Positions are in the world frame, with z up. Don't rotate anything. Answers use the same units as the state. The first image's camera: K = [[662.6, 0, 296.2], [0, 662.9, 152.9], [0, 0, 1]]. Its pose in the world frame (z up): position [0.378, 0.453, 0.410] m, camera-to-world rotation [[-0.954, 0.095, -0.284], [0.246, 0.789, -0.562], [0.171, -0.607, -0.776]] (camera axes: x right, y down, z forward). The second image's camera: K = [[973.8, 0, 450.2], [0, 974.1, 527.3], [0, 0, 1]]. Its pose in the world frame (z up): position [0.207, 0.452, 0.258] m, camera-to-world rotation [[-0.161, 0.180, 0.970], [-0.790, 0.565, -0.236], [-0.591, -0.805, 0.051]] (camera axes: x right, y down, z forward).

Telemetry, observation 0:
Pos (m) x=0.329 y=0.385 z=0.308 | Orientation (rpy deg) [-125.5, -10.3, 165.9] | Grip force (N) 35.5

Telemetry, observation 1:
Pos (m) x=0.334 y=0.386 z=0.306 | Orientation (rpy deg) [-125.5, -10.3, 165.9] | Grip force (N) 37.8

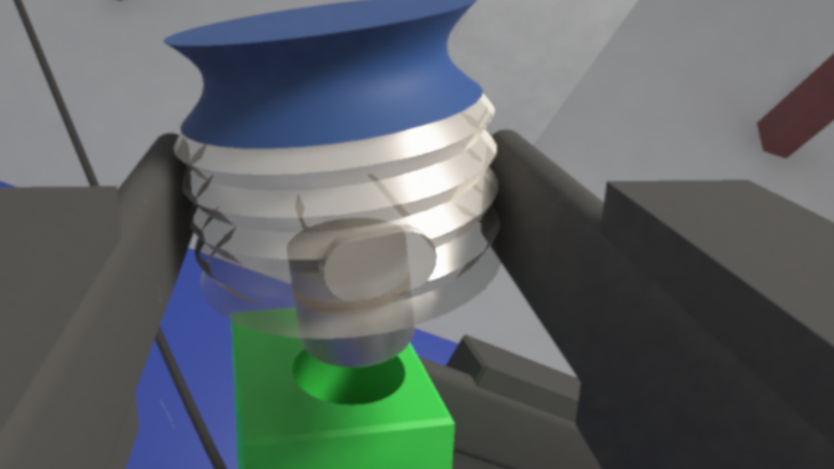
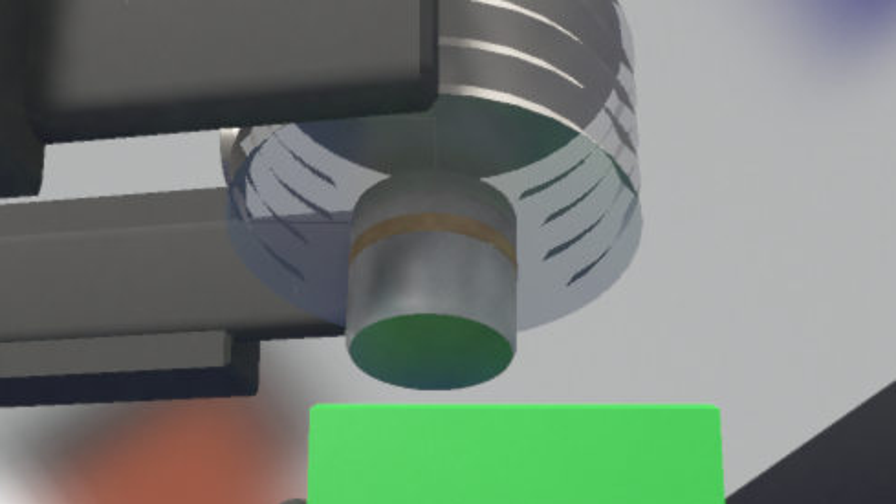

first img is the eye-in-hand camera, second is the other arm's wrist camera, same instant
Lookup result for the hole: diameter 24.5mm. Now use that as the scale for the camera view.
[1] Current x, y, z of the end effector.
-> x=0.334 y=0.386 z=0.306
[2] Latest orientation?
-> [-125.5, -10.3, 165.9]
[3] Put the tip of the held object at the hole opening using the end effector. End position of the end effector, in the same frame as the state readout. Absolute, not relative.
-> x=0.334 y=0.389 z=0.293
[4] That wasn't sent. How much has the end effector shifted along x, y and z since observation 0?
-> x=0.005 y=0.001 z=-0.002
